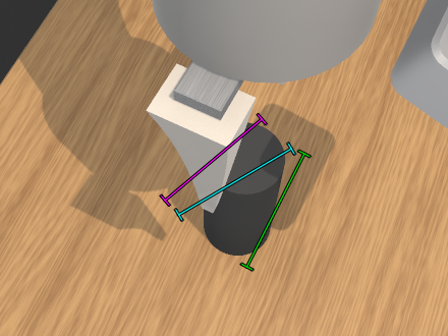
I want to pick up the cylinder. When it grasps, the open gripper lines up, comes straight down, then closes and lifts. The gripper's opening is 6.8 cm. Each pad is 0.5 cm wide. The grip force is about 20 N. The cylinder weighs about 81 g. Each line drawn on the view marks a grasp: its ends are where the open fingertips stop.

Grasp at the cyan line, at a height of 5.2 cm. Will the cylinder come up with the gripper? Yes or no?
Yes
